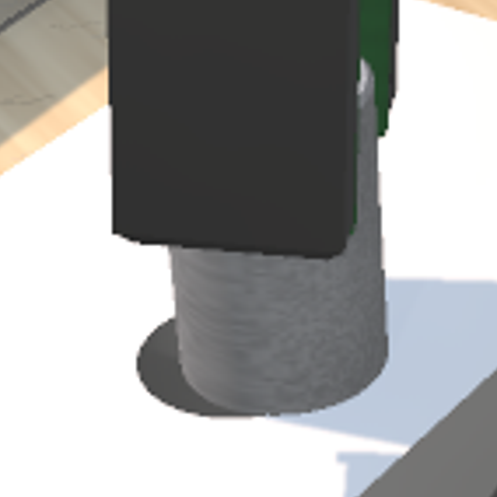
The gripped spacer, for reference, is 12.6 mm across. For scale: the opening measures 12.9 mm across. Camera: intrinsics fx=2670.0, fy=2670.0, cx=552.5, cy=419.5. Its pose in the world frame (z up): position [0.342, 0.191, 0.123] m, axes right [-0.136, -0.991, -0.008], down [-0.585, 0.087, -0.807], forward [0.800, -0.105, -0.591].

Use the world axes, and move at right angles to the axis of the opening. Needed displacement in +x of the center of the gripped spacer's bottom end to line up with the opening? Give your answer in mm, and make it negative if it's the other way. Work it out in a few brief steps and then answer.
Move right ≈ -2.6 mm, along [0.00, -1.00, 0.00]
Move away from the camera ≈ 0.4 mm, along [1.00, 0.00, 0.00]
x: -2.6 × 0.0 + 0.4 × 1.0 = 0.4 mm
=> 0.4
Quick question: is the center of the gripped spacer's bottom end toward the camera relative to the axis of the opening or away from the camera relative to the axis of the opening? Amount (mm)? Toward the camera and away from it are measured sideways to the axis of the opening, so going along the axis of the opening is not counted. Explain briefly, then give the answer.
Tip at (285, 354), opening at (242, 356)
Gap along the axis ≈ 0.1 mm
Pushed straight in, it lands at (285, 356)
Its miss has a component of 4.0 px toward the camera
Scale that way ≈ 9.34 px/mm
Offset = 4.0 / 9.34 = 0.4 mm
=> Toward, 0.4 mm
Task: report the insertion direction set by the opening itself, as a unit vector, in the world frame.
[0.00, 0.00, -1.00]
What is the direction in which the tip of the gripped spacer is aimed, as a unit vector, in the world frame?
[0.00, 0.00, -1.00]
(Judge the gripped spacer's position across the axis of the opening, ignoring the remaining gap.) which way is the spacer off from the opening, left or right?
right
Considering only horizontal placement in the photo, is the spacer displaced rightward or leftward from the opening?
It's displaced rightward.
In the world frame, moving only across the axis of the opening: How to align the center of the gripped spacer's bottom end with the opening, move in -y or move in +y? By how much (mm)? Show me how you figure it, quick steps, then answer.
Move right ≈ -2.6 mm, along [0.00, -1.00, 0.00]
Move away from the camera ≈ 0.4 mm, along [1.00, 0.00, 0.00]
y: -2.6 × -1.0 + 0.4 × 0.0 = 2.6 mm
=> +y, 2.6 mm
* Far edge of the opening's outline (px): (238, 298)
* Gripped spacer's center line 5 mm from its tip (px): (279, 285)
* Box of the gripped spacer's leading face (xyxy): [181, 297, 388, 415]
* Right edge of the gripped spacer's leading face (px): (388, 346)
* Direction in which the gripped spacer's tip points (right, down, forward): [0.01, 0.81, 0.59]
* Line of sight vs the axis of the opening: 55 degrees
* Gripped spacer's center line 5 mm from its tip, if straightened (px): (279, 285)
